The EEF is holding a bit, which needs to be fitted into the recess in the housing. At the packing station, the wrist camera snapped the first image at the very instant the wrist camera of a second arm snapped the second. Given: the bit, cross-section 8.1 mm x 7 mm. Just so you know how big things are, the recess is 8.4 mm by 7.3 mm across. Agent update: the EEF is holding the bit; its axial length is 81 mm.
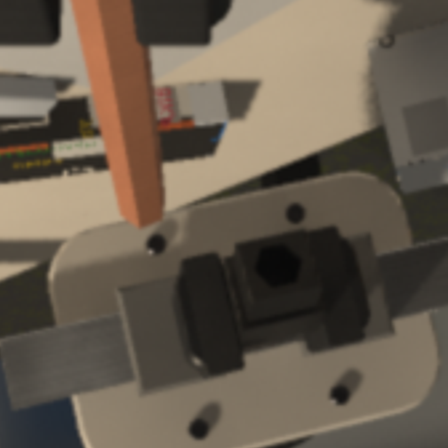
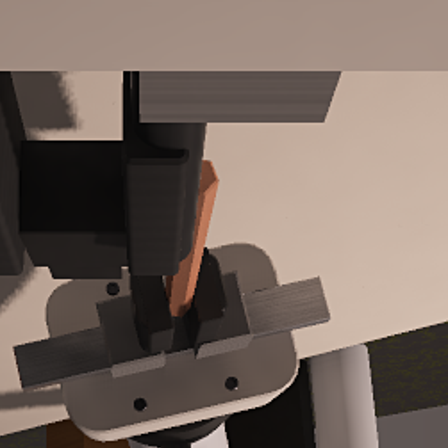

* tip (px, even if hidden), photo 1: (143, 207)
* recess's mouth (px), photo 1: (278, 265)
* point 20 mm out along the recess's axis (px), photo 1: (287, 222)
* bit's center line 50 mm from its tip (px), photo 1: (117, 51)
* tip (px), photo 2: (197, 175)
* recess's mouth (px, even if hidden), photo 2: (88, 250)
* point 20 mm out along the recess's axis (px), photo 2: (97, 286)
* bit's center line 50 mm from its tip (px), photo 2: (182, 270)
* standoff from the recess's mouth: 1 mm
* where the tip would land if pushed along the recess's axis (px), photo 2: (198, 172)
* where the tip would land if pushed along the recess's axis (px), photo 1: (143, 210)
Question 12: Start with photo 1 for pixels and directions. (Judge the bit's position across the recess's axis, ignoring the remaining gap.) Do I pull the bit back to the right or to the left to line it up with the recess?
right
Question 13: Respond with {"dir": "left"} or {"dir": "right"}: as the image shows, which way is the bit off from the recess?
{"dir": "left"}
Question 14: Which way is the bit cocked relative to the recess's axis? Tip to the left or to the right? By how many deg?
0°
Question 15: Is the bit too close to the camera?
No.
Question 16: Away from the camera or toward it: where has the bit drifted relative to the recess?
Away from it
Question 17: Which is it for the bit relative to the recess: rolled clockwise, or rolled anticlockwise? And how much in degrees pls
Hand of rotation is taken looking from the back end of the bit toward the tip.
anticlockwise, 10°
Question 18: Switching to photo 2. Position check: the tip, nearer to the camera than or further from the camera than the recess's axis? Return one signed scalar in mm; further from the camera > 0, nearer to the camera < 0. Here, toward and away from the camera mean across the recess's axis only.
14
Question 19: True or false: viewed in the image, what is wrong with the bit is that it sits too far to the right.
True
